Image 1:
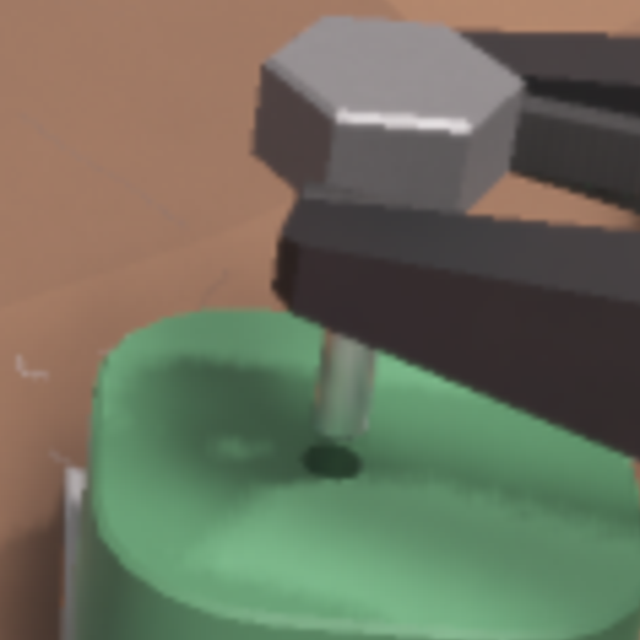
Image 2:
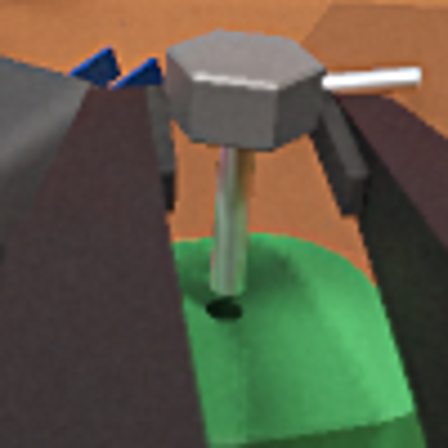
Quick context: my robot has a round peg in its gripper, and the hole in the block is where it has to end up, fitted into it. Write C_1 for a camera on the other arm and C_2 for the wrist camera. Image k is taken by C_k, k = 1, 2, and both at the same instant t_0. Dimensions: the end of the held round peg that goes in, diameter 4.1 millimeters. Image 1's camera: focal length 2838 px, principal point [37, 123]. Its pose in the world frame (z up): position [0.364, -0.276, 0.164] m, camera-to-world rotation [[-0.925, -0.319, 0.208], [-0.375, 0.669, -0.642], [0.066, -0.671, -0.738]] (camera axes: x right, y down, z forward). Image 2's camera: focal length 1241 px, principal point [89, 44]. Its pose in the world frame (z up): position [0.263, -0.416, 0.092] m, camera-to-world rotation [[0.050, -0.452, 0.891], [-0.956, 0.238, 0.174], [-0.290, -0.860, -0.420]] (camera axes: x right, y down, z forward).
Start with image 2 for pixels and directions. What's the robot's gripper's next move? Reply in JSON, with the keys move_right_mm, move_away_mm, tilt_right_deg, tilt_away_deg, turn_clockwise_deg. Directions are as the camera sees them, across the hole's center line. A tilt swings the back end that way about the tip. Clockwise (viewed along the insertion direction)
{"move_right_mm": -0.1, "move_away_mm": 0.0, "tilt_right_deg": 0, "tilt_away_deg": 0, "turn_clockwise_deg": 0}
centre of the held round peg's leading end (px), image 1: [337, 431]
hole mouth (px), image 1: [332, 461]
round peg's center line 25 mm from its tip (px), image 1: [385, 125]
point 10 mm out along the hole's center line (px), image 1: [350, 345]
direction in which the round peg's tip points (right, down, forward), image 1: [-0.08, 0.88, 0.47]
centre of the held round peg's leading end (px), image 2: [226, 291]
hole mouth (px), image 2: [224, 310]
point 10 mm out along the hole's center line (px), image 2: [230, 235]
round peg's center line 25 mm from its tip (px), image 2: [242, 93]
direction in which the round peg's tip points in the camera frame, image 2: [-0.03, 0.94, 0.35]
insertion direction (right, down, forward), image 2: [-0.03, 0.93, 0.35]
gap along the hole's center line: 0.26 cm
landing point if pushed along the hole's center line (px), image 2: [224, 310]
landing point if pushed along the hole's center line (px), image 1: [333, 461]
